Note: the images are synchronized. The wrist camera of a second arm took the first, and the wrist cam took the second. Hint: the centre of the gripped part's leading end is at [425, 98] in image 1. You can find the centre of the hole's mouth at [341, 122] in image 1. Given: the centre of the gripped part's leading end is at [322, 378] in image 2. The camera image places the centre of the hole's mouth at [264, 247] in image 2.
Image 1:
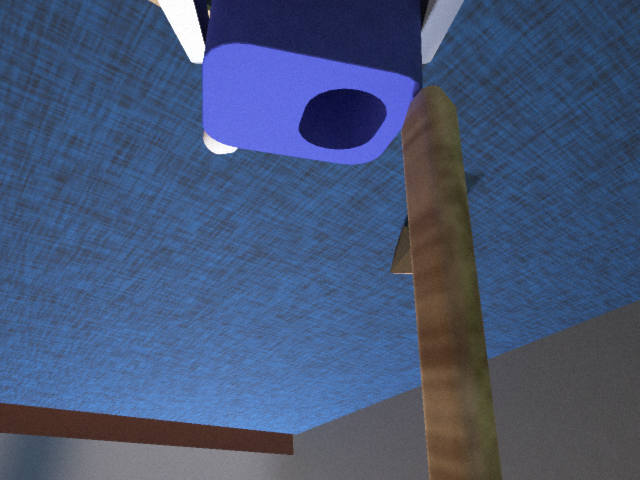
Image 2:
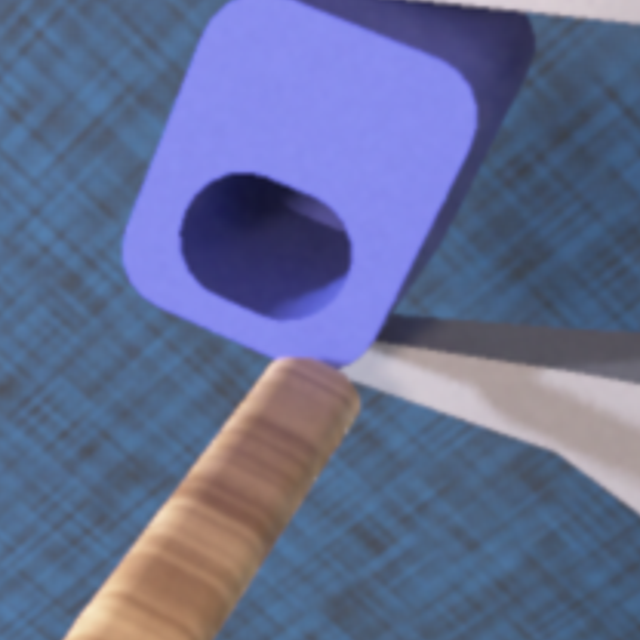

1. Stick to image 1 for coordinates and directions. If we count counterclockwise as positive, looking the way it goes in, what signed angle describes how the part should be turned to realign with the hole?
2.9°

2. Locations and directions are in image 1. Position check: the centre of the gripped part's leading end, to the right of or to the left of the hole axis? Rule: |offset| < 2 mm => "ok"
right

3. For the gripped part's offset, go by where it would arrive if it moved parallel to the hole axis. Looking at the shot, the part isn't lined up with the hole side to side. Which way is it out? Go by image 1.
Right

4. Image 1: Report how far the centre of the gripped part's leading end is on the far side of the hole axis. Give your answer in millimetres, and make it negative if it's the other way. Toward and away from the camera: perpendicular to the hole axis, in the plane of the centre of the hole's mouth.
-7.1

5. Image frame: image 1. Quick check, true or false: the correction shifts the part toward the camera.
False

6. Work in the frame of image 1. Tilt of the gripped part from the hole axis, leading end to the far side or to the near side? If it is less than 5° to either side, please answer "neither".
neither

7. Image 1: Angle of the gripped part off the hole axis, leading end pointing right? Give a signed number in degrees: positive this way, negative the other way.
-3.6

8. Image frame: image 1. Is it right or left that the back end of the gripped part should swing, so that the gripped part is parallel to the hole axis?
left

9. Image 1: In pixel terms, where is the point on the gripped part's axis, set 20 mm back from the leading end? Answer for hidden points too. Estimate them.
[438, 226]

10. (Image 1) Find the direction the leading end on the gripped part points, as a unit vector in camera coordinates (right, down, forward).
[-0.01, -0.96, 0.30]

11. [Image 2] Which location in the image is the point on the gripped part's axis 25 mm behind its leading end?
[253, 476]

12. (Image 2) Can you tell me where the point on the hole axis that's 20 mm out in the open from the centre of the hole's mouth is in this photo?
[210, 303]

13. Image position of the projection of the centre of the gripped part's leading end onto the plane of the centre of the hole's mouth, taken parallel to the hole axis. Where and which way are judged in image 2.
[324, 375]

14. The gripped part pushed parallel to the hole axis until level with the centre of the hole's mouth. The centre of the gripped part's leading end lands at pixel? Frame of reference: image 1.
[425, 92]
